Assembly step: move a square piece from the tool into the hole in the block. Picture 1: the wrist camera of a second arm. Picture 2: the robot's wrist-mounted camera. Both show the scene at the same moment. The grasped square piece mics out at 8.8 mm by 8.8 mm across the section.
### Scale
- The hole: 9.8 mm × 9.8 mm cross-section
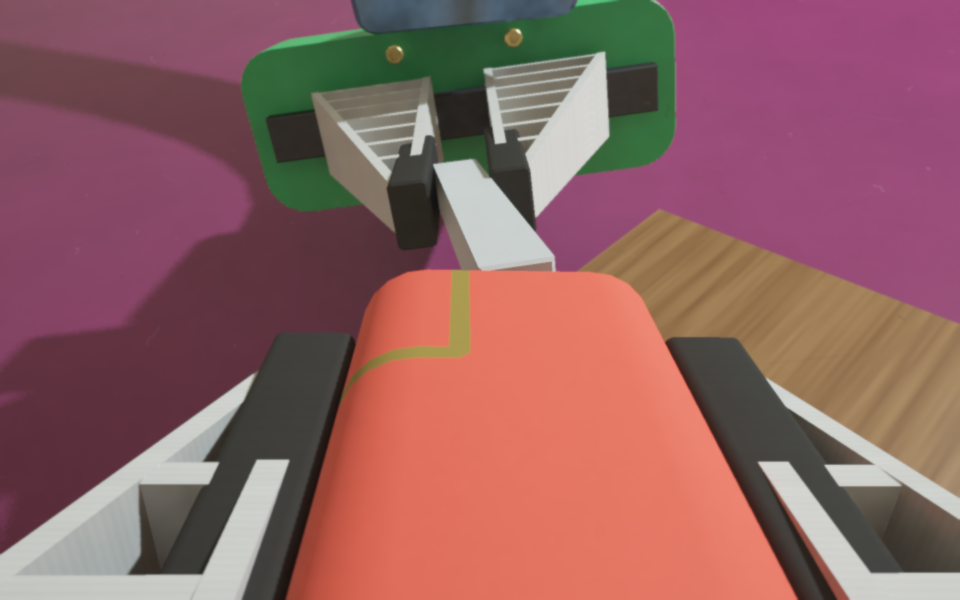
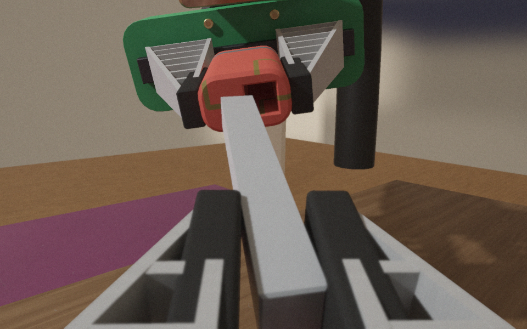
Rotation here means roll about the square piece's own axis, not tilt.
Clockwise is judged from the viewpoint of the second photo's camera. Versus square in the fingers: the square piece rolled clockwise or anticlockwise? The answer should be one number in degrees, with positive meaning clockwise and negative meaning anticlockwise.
-2
